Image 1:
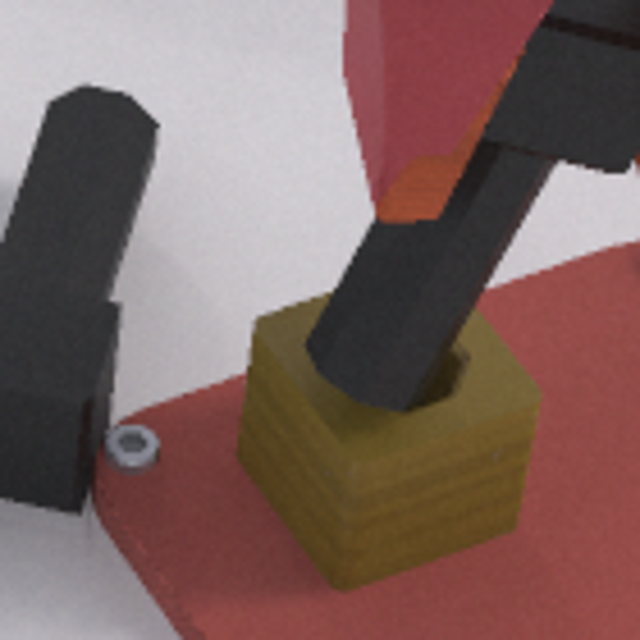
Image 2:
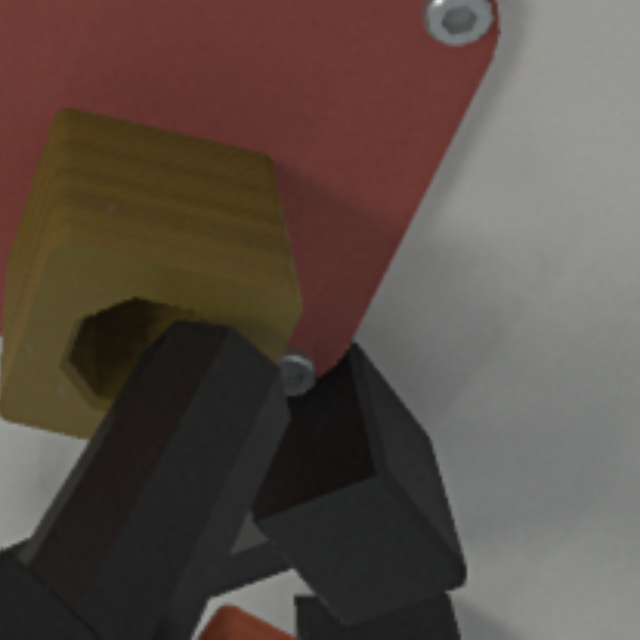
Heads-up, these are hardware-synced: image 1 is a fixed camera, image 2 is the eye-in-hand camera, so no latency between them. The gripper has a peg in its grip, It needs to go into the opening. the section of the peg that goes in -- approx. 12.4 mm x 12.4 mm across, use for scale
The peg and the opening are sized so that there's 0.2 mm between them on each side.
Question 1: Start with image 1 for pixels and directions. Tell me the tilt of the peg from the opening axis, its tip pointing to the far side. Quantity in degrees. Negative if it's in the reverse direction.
-17
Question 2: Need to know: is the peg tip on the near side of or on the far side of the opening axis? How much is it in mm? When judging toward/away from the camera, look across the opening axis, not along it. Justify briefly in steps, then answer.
Image 1: tip at (363, 371), opening at (397, 359)
Image 2: tip at (216, 383), opening at (144, 361)
Let g be the gap along the axis, d the offset away from image 1's camera, and s the offset to the right in image 1
s ≈ -3.2 mm
In image 1 it looks -1.7 mm out along the axis: 0.7 g + 0.72 d = -1.7
In image 2 it looks 6.1 mm across the axis (right is positive): -0.82 d - 0.57 s = 6.1
Solving: g = 2.9 mm, d = -5.2 mm
=> 5.2 mm to the near side
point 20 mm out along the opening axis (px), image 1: (419, 221)
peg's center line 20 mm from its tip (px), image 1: (450, 216)
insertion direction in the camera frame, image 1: [-0.05, 0.67, 0.74]
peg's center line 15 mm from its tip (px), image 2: (152, 503)
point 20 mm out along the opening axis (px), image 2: (155, 557)
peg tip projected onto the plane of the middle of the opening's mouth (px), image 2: (213, 357)
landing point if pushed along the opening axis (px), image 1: (360, 390)
